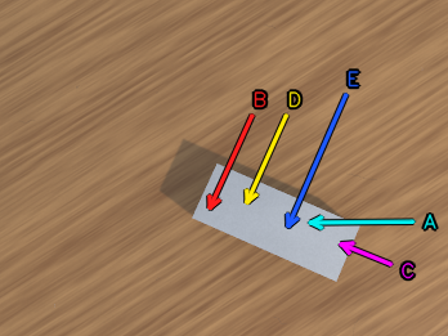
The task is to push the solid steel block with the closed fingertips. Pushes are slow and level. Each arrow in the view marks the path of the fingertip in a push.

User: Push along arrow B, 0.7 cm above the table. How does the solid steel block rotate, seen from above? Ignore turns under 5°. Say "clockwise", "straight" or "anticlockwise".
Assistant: anticlockwise
